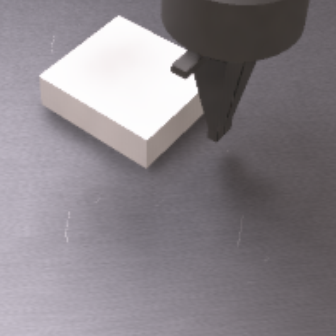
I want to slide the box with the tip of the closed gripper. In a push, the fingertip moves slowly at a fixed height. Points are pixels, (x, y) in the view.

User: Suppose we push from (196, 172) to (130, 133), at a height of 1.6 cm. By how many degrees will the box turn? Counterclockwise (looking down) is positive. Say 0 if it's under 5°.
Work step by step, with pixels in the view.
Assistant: In the view, it goes mostly left.
The center of mass is at (131, 86).
The push's line passes below the center of mass.
Pushing left, below the center of mass, turns it clockwise.
Answer: -11
